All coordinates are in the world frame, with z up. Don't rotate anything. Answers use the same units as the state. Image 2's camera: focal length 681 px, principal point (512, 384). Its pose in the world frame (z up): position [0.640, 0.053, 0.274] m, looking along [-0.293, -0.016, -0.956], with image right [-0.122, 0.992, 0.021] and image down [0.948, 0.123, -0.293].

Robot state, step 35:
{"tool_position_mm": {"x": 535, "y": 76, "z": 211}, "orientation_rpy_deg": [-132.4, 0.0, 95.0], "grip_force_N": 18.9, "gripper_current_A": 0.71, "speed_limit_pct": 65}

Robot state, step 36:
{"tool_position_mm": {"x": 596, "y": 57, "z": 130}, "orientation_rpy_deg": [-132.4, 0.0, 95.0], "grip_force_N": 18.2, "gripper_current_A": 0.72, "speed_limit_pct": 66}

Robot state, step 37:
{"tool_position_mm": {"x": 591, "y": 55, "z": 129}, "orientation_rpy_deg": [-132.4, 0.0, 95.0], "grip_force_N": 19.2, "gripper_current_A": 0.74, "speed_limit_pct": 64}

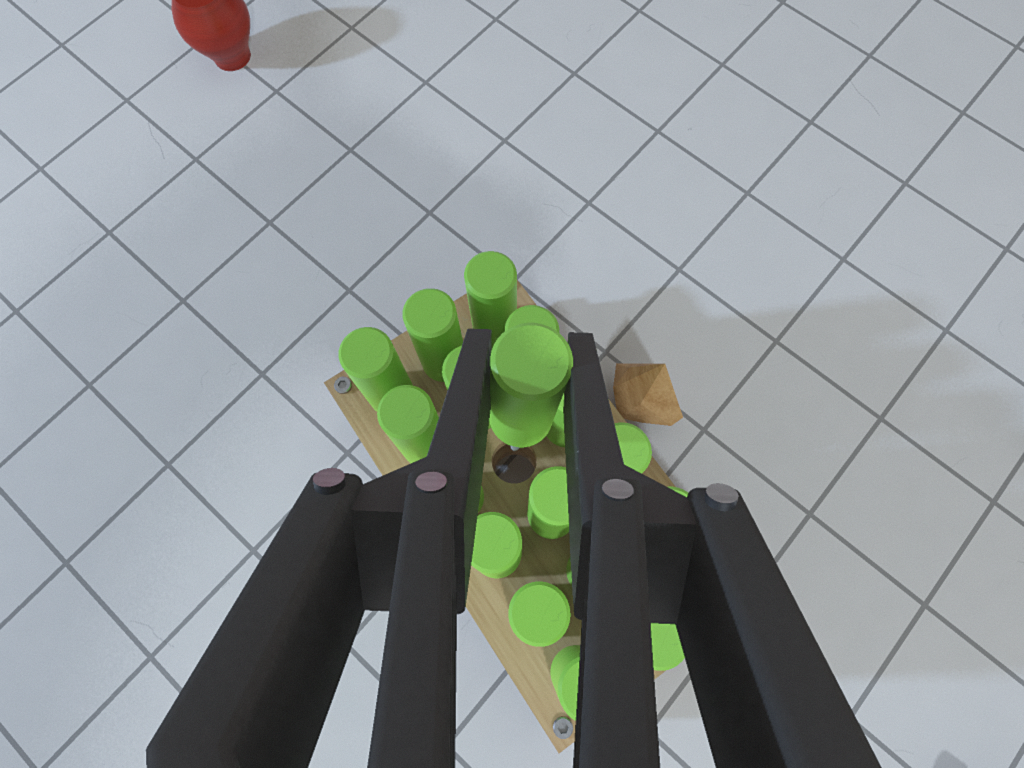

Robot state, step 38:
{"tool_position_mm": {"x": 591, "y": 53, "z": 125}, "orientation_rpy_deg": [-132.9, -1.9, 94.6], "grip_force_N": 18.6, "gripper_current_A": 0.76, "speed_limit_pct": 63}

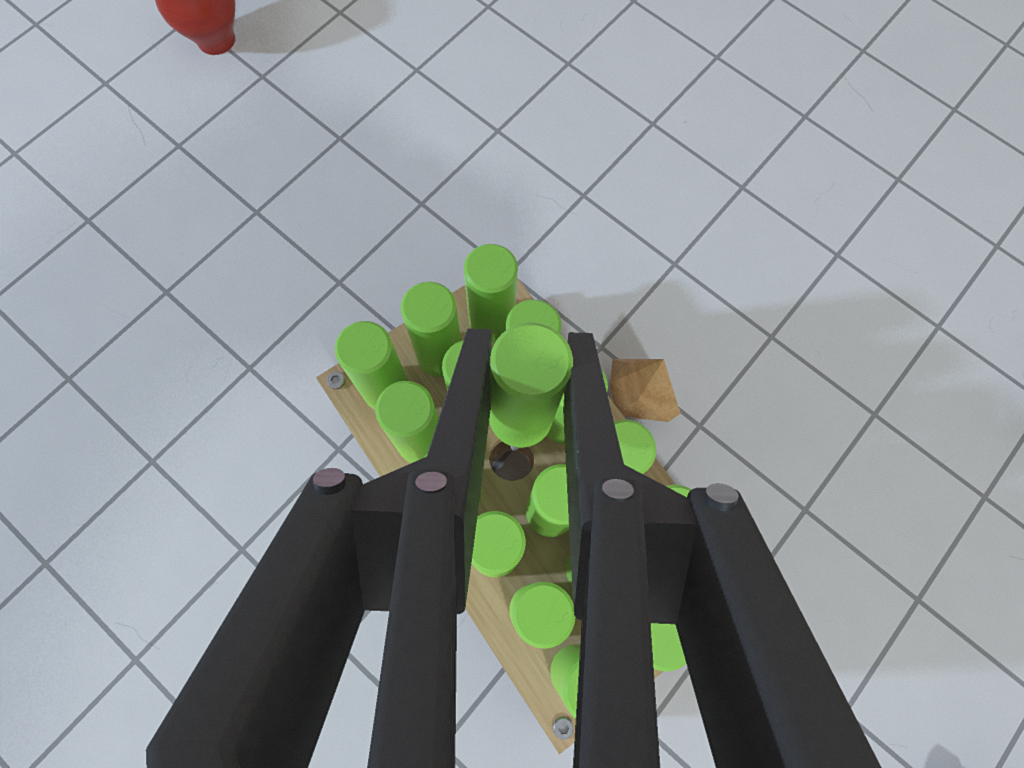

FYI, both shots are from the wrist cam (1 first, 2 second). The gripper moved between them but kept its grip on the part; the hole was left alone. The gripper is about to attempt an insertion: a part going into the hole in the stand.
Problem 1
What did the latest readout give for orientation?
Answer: [-132.9, -1.9, 94.6]
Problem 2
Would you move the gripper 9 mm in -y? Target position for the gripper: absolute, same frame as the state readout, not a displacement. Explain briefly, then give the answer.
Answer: Now at {"x": 591, "y": 53, "z": 125}
Move by {"x": 0, "y": -9, "z": 0}
x: 591 + 0 = 591
y: 53 - 9 = 44
z: 125 + 0 = 125
Answer: {"x": 591, "y": 44, "z": 125}
